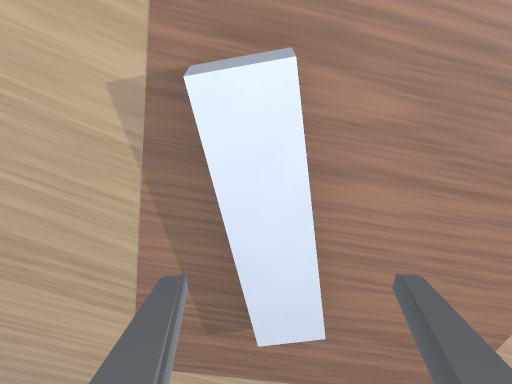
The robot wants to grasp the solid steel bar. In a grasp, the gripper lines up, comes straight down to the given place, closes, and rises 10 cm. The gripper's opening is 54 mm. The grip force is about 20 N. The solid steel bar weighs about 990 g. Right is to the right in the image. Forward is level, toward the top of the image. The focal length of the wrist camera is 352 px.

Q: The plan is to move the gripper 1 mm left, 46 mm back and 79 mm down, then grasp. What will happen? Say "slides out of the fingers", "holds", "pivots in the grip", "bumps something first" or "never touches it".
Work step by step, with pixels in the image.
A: Open fingertips: (218, 229) and (322, 228)
Their height above the table: 9 mm
Way in: clear.
The fingers overlap it by 9 mm from their tips.
Width at the pads: 44 mm
Once gripped, the pads press on it about 10° from head-on.
Weight: about 990 g
Center of mass: (271, 229), 2 mm horizontally from the middle of where it's gripped
The pads can hold that.
Answer: holds

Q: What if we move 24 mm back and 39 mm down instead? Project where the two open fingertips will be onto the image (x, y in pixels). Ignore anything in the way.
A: (209, 249) and (346, 249)

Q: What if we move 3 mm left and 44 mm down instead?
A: (196, 190) and (343, 190)

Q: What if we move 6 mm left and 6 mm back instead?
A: (167, 297) and (367, 296)

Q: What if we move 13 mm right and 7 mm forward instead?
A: (236, 260) and (451, 259)

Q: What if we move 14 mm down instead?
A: (194, 246) and (377, 245)

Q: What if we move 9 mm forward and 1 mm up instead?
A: (182, 257) and (402, 256)

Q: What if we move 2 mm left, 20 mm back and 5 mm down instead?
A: (190, 316) and (367, 315)
